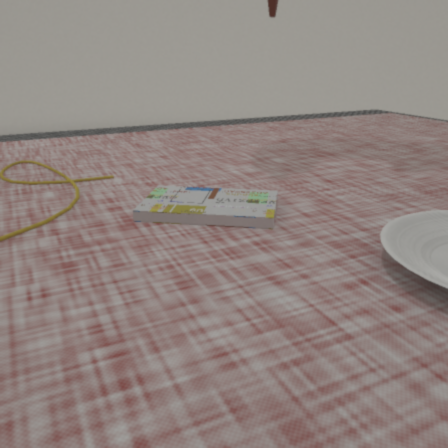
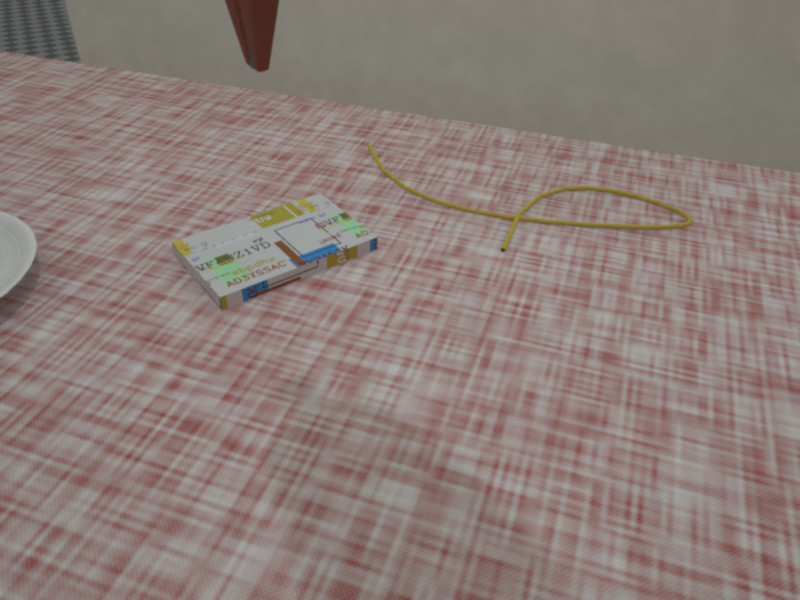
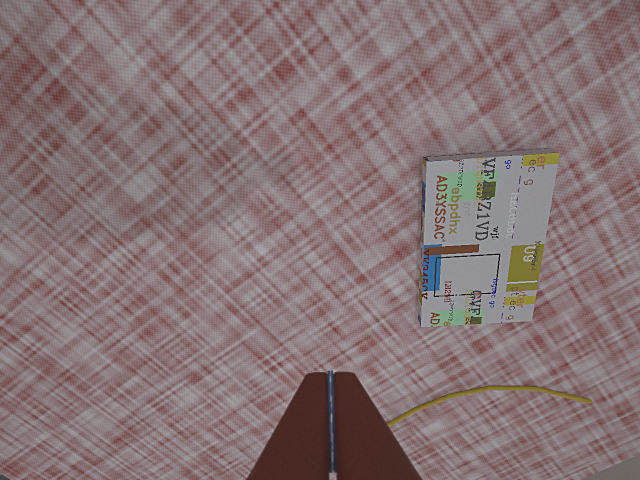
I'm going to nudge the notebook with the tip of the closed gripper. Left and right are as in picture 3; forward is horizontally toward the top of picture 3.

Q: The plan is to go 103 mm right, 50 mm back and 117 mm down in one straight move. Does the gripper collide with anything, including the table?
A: No
